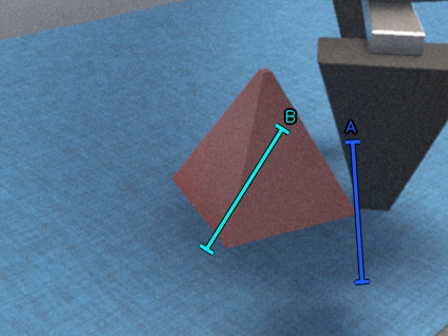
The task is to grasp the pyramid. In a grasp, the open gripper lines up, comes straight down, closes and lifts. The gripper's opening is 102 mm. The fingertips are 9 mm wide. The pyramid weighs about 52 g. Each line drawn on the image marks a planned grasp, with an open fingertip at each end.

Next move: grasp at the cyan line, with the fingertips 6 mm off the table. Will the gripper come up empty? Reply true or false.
true
